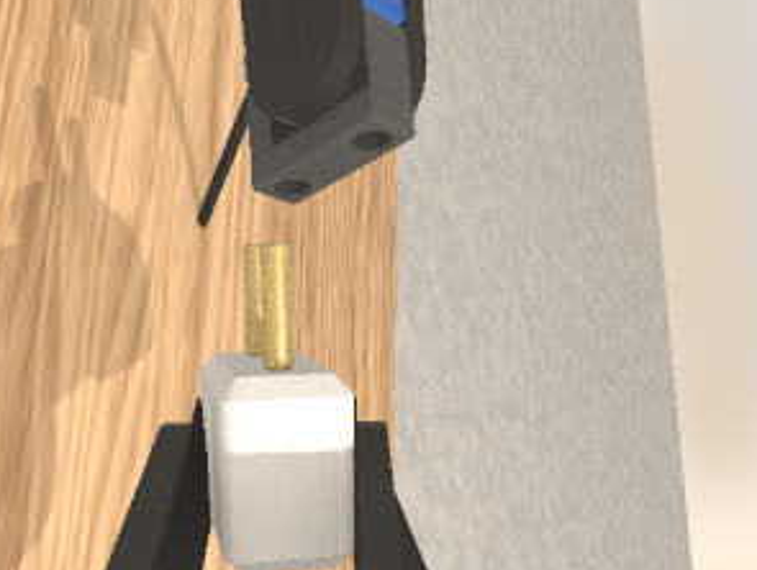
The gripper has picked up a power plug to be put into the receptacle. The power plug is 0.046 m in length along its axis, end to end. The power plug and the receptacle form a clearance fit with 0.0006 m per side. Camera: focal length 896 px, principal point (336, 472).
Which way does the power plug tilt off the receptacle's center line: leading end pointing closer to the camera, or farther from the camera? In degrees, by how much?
closer, 22.9 degrees
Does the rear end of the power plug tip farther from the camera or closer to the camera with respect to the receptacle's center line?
farther
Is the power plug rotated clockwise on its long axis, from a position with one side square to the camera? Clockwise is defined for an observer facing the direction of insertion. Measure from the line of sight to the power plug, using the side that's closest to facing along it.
yes
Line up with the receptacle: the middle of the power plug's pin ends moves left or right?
right
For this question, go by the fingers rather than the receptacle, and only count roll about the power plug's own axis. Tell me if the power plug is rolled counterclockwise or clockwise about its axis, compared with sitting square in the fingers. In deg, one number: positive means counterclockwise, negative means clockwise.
-13.0
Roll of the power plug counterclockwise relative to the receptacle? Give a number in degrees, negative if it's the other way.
32.5
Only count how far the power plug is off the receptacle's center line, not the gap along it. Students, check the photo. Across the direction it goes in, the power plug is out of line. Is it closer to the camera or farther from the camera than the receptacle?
Closer
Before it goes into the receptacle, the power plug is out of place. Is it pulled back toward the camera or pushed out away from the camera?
Pulled back
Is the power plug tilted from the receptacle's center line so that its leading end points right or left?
right
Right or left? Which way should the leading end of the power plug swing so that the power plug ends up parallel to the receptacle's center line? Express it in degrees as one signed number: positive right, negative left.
-3.1
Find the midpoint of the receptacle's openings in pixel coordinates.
(330, 166)
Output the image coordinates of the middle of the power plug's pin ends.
(265, 243)
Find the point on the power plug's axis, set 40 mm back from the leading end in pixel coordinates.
(273, 502)
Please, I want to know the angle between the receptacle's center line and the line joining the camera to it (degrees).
62.2 degrees
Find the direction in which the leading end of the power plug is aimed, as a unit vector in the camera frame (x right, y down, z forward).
[-0.01, -0.97, -0.24]
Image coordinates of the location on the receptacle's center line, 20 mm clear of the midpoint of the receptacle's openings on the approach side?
(339, 282)
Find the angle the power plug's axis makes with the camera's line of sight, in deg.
89.4 degrees
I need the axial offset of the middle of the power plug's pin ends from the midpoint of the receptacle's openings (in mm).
17.6 mm
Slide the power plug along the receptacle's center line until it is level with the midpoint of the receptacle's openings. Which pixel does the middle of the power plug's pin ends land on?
(257, 132)
